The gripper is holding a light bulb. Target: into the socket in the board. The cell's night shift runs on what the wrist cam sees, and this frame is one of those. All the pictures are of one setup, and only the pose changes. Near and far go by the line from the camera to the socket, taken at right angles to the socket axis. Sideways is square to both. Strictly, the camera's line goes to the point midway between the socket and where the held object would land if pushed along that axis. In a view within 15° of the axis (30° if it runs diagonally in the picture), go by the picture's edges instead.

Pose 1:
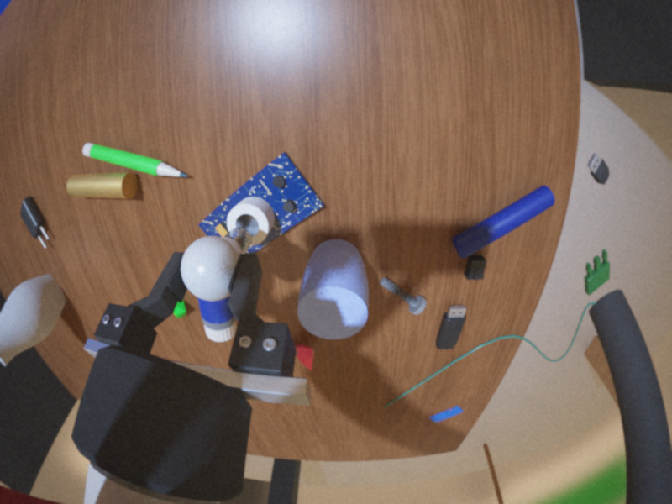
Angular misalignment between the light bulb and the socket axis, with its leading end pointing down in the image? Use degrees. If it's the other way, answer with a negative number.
-1
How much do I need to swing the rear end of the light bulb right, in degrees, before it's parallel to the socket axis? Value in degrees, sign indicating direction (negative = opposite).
6
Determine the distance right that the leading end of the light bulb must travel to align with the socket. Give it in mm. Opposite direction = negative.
-2
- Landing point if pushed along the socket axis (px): [250, 226]

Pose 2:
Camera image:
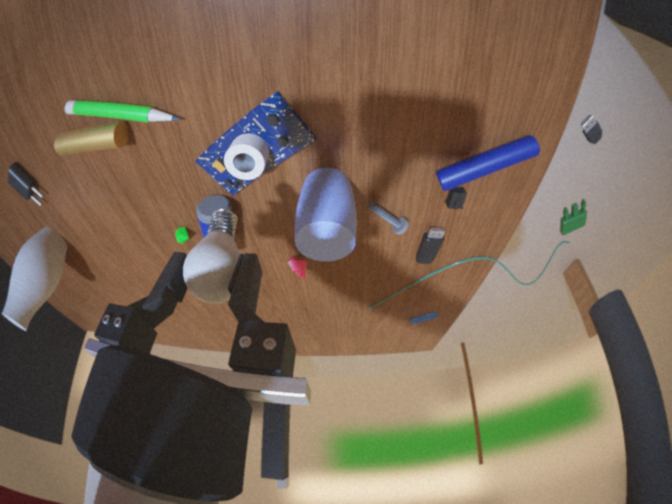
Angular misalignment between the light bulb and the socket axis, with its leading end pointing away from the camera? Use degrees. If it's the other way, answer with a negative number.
-5
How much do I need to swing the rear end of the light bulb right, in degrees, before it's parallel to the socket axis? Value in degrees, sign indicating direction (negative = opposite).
-7
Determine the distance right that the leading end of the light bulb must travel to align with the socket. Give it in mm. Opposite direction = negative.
-2
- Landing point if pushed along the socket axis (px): [246, 166]

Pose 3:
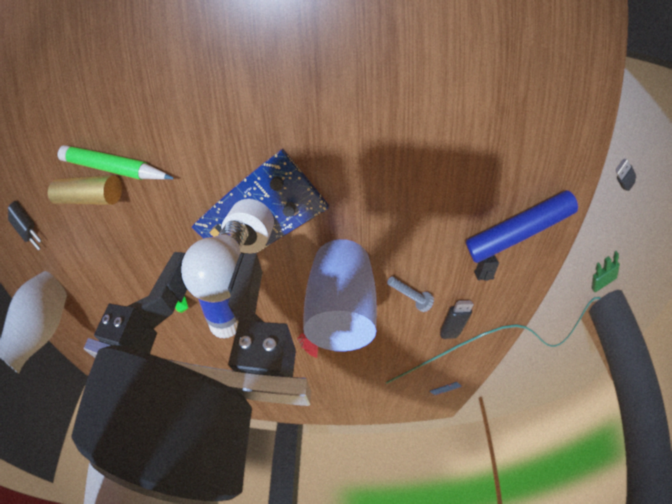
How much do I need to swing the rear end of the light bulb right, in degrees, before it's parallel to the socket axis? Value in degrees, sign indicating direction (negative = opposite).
2
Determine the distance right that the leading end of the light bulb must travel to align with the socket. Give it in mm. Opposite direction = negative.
5
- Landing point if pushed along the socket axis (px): [236, 229]

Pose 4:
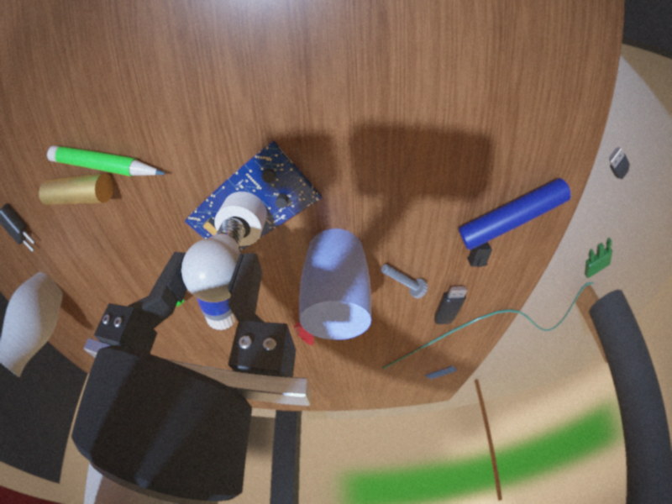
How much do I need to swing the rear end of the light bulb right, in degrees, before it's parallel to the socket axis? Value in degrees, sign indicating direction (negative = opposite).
1
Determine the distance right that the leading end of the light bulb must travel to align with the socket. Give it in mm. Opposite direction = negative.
2
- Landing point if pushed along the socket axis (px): [234, 225]

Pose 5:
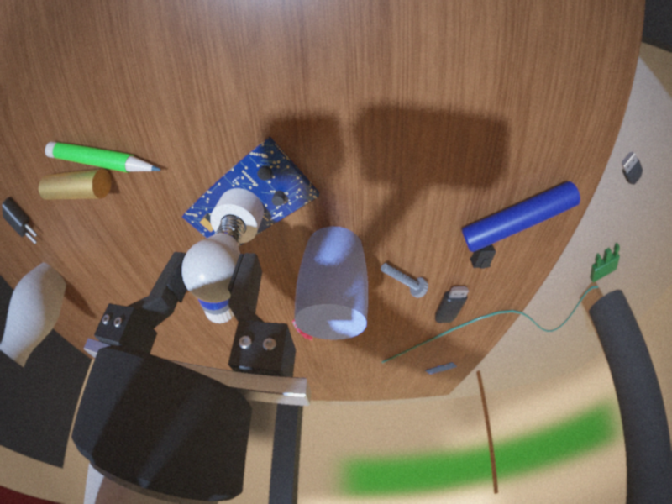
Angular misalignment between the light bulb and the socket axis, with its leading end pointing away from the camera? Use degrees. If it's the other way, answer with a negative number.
0
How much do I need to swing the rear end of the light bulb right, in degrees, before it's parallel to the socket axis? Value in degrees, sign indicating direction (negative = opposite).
0
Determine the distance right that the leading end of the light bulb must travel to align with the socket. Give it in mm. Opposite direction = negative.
0
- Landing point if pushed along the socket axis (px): [233, 225]

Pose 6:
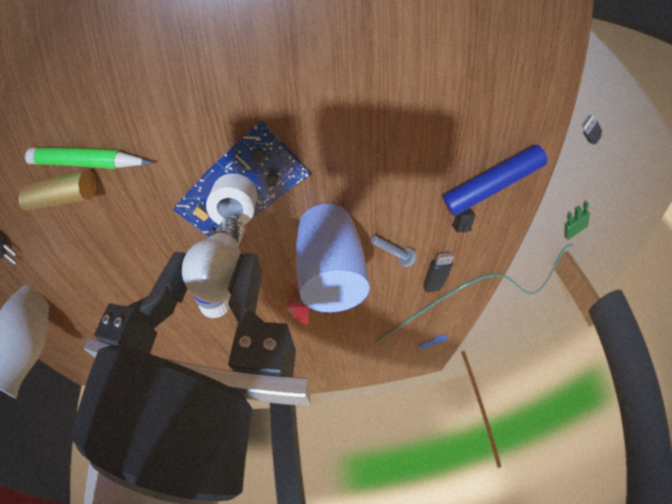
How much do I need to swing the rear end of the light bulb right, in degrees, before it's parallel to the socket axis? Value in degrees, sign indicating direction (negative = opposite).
8
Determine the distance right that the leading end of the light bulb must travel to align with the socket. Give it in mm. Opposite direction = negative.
-4
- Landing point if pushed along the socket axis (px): [235, 216]

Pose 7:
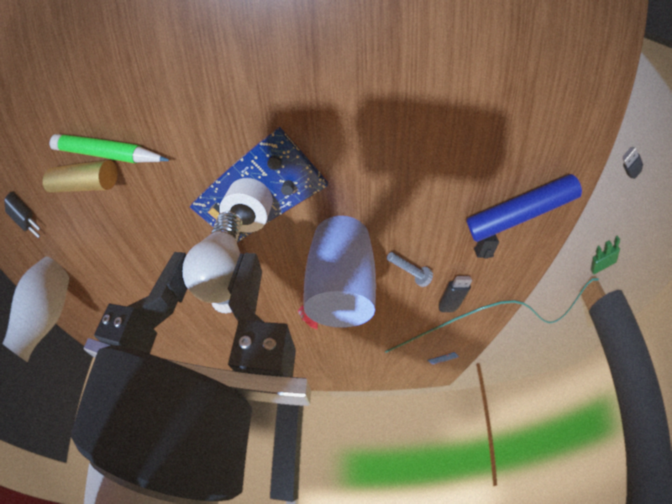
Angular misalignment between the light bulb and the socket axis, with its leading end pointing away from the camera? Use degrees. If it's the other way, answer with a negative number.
-5
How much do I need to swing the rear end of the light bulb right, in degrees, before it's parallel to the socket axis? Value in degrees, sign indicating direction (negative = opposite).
-5
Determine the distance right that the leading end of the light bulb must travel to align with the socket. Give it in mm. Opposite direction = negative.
5
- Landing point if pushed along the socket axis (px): [233, 212]

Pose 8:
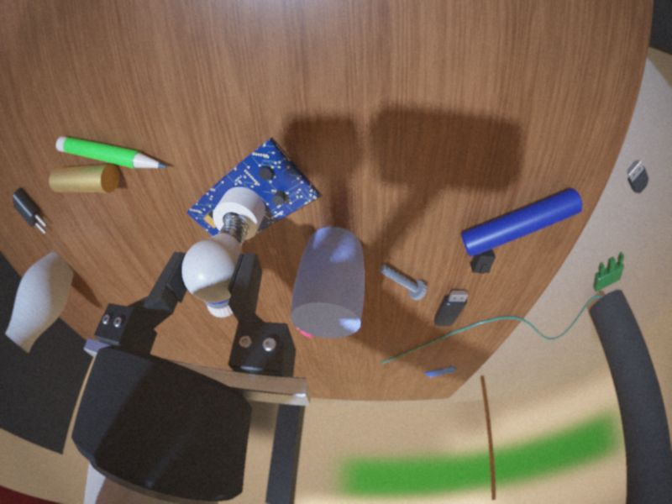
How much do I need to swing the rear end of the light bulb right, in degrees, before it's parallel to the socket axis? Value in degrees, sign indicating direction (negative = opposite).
2
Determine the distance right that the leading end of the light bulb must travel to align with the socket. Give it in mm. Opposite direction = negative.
-2
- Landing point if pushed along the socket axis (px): [240, 220]
